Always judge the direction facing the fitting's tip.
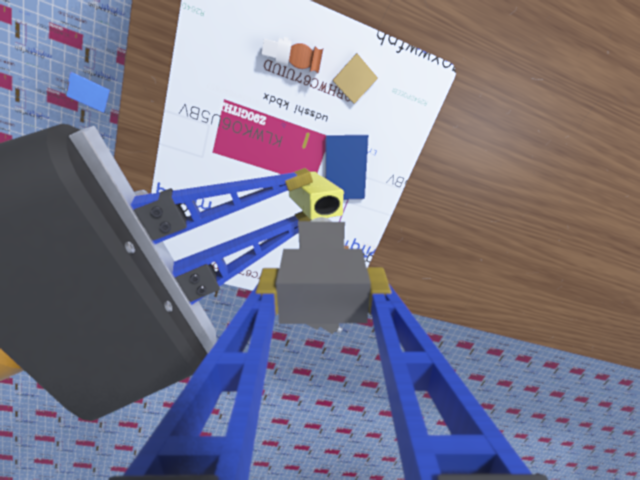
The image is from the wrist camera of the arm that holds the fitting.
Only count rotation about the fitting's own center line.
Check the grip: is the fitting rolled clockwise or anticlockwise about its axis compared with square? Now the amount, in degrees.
0°
